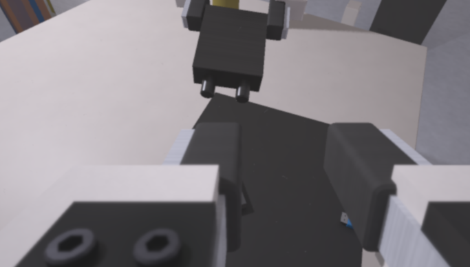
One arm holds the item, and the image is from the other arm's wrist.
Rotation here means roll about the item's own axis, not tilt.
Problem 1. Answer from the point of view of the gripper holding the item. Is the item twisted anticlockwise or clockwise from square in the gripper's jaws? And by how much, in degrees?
anticlockwise, 4 deg
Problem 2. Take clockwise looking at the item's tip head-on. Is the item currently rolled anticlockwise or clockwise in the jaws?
clockwise
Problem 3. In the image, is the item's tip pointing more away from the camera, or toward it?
toward
